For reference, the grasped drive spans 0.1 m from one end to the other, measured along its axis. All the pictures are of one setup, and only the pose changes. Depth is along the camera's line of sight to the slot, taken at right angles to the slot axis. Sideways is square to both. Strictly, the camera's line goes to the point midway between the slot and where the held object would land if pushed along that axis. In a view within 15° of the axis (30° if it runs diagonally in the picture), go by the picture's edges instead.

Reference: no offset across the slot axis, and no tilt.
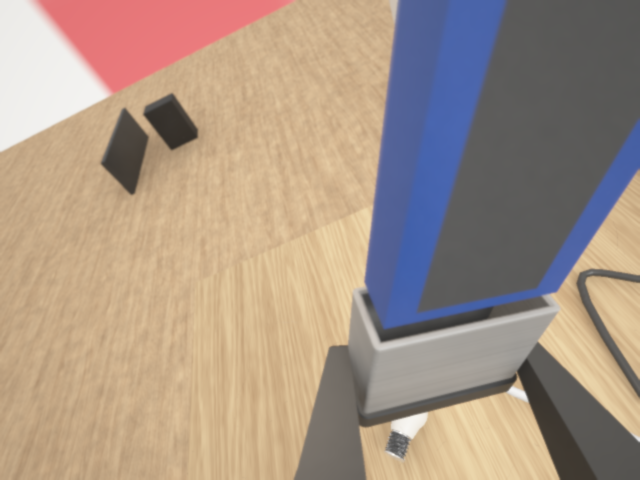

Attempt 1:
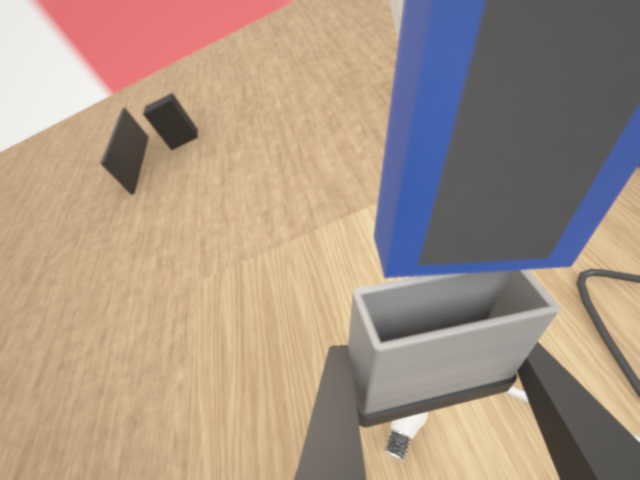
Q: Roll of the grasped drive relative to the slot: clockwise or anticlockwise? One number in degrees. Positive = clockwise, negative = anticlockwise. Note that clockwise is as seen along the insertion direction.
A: 9

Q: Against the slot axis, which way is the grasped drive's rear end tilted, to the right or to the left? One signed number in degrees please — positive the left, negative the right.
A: 0

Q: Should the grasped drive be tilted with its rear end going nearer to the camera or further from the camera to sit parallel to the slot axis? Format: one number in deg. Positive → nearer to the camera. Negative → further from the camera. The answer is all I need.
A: 0

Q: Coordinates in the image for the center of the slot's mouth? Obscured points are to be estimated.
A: (454, 298)

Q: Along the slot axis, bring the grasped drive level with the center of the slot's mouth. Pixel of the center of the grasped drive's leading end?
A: (457, 281)

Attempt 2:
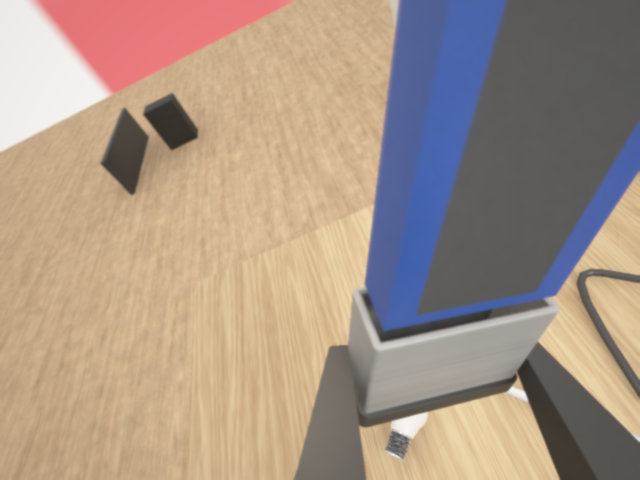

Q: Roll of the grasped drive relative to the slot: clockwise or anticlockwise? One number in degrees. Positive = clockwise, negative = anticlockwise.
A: 1

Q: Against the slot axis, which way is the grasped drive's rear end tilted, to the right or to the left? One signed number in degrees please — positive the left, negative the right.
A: 0

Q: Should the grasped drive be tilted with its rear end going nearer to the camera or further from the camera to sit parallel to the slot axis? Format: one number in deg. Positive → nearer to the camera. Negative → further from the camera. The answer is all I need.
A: 0

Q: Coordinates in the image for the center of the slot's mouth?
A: (454, 298)

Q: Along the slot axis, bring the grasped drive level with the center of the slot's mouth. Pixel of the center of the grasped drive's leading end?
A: (455, 298)

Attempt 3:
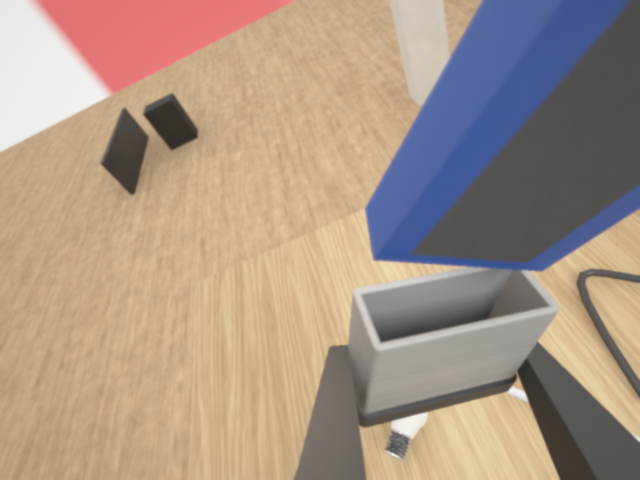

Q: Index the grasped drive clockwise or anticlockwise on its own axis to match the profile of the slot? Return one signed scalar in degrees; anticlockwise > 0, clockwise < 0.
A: 8

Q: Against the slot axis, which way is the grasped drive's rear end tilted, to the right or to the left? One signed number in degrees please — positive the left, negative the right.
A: -19

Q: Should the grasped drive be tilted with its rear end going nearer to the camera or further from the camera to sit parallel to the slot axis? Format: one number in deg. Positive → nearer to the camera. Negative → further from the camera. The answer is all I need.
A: -6

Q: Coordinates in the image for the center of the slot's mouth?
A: (454, 298)

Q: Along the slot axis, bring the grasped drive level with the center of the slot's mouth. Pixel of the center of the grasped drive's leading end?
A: (441, 277)

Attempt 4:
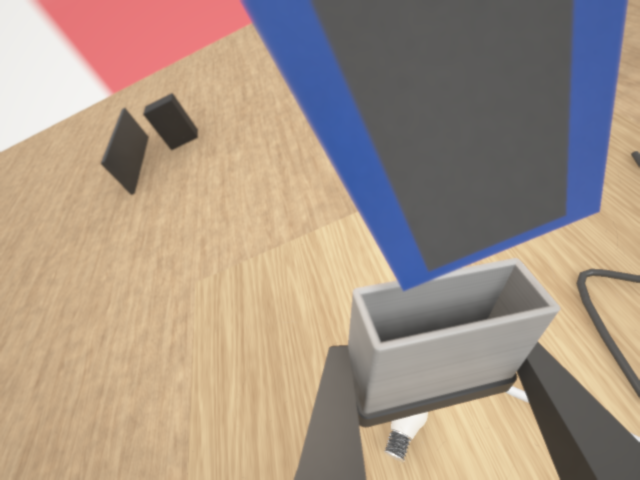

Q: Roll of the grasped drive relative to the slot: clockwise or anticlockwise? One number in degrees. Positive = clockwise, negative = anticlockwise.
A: 5

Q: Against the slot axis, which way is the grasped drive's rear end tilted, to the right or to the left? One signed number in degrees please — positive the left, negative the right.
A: 18

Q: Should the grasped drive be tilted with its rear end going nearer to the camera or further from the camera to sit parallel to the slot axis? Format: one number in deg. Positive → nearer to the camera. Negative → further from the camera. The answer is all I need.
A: -19

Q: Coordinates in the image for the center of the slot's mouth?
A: (454, 298)

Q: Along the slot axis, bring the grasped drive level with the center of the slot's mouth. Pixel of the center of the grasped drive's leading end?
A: (465, 278)

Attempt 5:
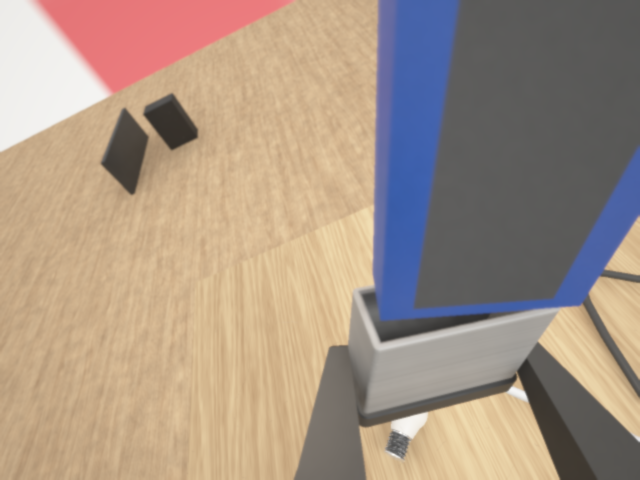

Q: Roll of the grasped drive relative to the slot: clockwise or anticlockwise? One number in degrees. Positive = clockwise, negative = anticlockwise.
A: 12

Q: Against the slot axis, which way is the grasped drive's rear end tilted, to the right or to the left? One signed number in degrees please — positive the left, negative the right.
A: 4

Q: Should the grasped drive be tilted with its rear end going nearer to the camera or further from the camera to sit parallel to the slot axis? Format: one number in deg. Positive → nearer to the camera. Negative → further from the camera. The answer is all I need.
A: -3

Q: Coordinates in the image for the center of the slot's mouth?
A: (454, 298)

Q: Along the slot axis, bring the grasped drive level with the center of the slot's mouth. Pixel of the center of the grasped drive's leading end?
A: (463, 305)

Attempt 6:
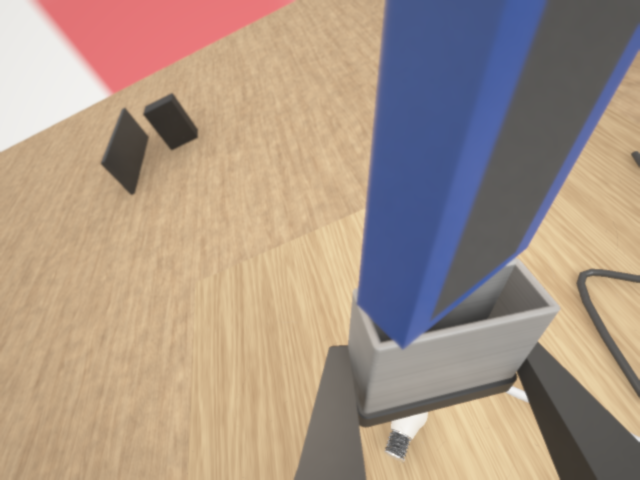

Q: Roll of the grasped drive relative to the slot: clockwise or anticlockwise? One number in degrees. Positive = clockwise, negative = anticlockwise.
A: -24

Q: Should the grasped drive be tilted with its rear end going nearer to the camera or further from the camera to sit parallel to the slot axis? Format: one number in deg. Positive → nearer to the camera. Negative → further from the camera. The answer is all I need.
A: -4

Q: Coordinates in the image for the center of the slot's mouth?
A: (454, 298)

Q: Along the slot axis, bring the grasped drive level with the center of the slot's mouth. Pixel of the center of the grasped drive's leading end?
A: (438, 298)
